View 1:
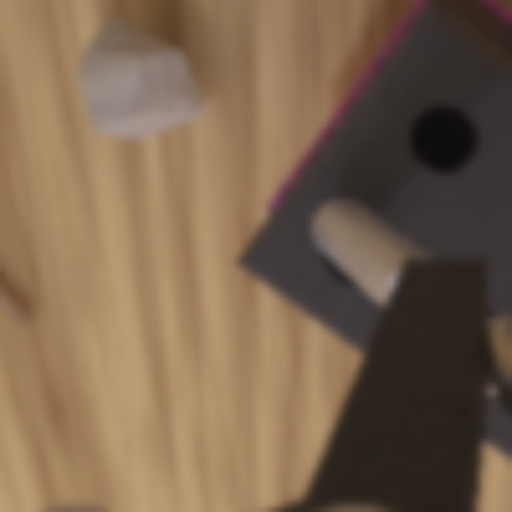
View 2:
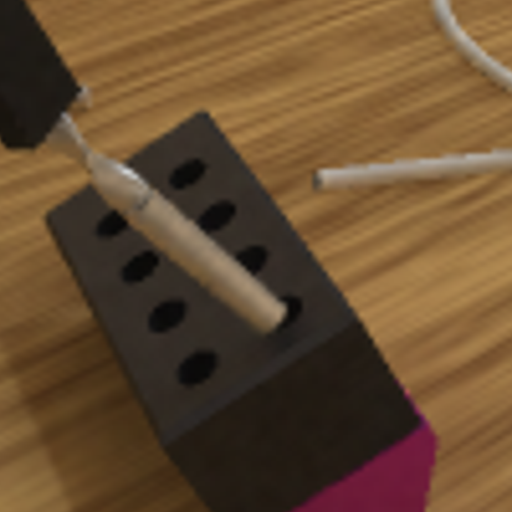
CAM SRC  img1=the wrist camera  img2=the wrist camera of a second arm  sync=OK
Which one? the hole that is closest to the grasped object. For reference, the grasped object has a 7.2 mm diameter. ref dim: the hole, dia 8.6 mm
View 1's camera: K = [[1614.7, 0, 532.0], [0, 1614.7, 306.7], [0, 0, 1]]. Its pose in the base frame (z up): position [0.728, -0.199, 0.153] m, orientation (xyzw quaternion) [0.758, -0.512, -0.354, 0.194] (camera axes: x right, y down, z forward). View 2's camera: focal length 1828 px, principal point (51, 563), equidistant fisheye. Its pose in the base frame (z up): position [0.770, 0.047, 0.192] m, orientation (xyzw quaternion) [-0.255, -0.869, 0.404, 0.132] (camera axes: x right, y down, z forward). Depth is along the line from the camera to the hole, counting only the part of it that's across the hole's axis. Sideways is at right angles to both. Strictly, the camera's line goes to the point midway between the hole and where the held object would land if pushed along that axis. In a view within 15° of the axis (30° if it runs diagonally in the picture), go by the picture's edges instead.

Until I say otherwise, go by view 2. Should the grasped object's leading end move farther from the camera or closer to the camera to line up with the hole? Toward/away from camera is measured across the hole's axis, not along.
farther
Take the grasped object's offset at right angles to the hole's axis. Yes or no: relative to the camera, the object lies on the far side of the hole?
No
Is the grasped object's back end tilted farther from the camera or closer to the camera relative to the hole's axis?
farther
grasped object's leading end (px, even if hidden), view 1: (340, 226)
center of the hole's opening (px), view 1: (356, 253)
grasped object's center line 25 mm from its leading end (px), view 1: (397, 274)
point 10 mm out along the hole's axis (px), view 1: (347, 274)
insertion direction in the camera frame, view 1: [0.01, -0.29, 0.96]
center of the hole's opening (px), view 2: (281, 312)
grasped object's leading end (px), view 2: (273, 322)
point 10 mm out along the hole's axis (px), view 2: (257, 275)
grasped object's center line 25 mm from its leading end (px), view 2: (173, 233)
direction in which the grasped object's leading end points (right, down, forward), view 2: [0.74, 0.57, 0.36]
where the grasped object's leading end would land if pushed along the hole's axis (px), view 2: (278, 329)
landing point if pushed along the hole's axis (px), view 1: (342, 222)
